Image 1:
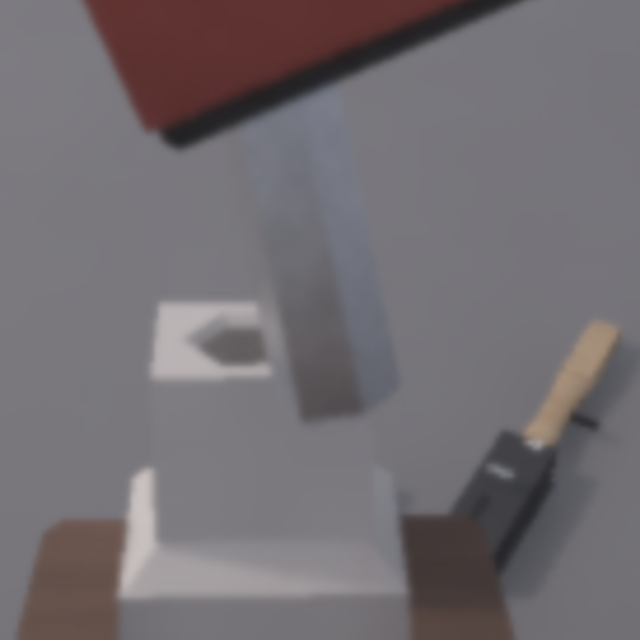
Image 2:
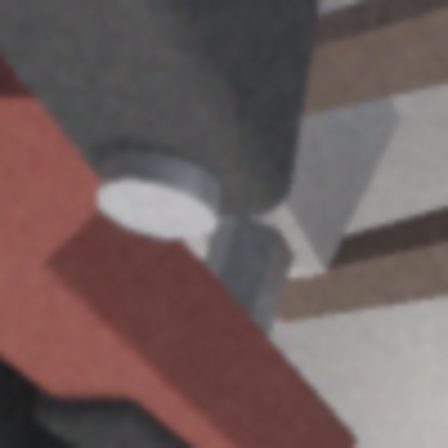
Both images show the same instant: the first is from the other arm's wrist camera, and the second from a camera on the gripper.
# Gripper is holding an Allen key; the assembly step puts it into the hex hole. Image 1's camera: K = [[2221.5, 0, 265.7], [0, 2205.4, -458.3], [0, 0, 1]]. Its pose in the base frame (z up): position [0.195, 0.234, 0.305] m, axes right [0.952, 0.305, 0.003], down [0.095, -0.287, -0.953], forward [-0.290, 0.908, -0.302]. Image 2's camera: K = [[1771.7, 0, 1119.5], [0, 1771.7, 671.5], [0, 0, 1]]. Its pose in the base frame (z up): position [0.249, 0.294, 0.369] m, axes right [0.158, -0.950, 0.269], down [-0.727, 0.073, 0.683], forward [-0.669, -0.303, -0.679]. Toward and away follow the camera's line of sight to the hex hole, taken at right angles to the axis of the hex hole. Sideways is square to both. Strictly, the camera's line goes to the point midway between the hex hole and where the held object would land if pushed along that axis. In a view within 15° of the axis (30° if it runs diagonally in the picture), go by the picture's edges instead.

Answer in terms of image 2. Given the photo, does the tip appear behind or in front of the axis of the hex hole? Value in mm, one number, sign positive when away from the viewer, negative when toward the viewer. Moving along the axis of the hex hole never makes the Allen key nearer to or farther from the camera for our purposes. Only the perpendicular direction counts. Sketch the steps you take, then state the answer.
Image 2: tip at [256, 238], hex hole at [173, 285]
Image 1: tip at [340, 400], hex hole at [261, 337]
Let g be the gap along the axis, d the offset away from image 2's camera, and s the offset to the right in image 2
s ≈ 3.2 mm
In image 2 it looks -6.1 mm out along the axis: 0.7 g + 0.72 d - 0.01 s = -6.1
In image 1 it looks -2.7 mm out along the axis: 0.93 g + 0.28 d - 0.24 s = -2.7
Solving: g = 0.7 mm, d = -9.1 mm
Final answer: -9.1
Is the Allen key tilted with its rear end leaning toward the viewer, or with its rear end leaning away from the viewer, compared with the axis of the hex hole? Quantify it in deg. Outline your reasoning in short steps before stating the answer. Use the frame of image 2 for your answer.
If it were straight, the Allen key would be seen about 42° from end-on
It's seen about 50° from end-on
Its rear end leans 50 - 42 = 8° away from the viewer, so its tip points toward the viewer
Final answer: away, 8°
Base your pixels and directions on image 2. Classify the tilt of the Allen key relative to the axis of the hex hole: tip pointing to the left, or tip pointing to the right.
left
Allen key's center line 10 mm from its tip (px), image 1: [294, 182]
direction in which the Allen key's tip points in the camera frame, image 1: [0.20, 0.98, 0.01]
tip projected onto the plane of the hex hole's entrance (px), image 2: [258, 233]
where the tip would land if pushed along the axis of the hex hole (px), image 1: [340, 414]
